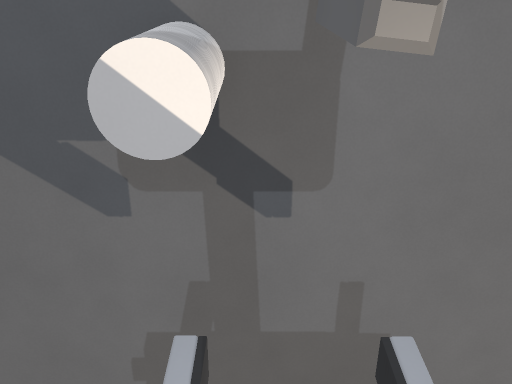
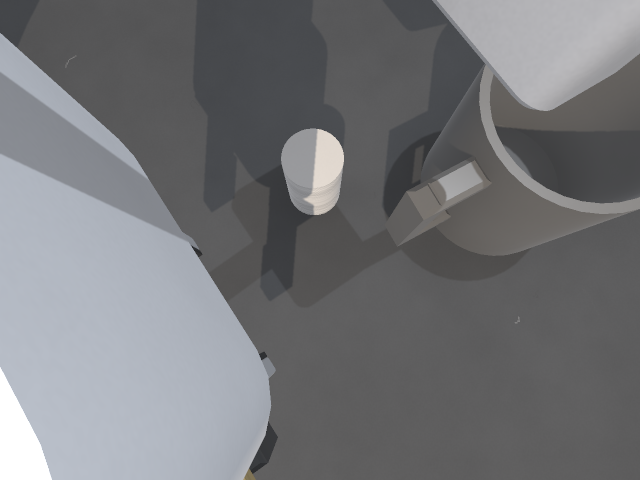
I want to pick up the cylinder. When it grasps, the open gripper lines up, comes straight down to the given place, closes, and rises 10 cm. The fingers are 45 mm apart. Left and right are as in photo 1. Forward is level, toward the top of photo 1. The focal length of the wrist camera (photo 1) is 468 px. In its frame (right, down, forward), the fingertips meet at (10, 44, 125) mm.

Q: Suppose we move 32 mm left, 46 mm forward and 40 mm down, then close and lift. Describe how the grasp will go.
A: The fingers miss it, and close on air.

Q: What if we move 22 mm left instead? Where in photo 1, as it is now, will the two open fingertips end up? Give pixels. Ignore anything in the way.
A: (124, 355) and (293, 356)
